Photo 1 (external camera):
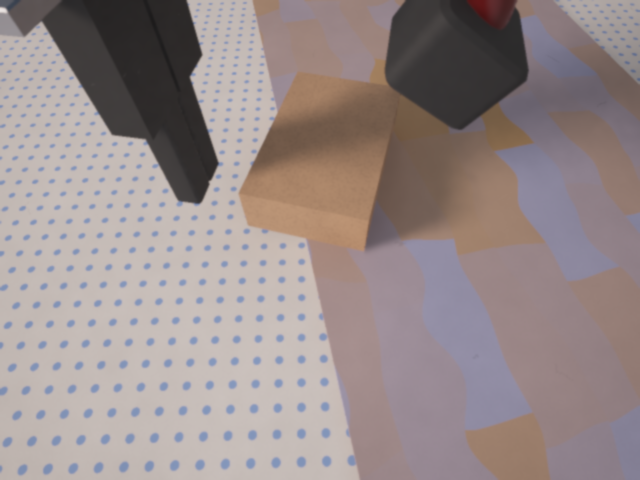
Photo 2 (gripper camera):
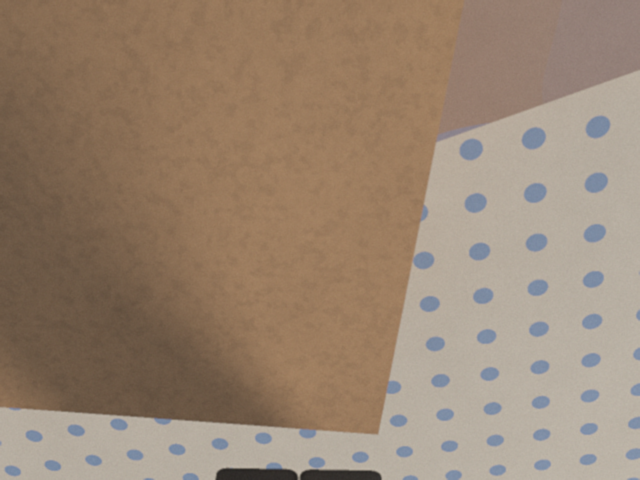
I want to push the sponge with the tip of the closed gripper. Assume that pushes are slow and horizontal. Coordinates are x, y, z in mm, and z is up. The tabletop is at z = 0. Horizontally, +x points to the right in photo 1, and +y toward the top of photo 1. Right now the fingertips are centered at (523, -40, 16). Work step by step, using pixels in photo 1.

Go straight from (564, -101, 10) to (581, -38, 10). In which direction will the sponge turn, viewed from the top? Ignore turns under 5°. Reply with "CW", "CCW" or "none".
Center of mass: (327, 153)
Path: (276, 303) to (318, 184)
The line of the push goes through the center of mass.
That leaves almost no lever to turn it.
Answer: none
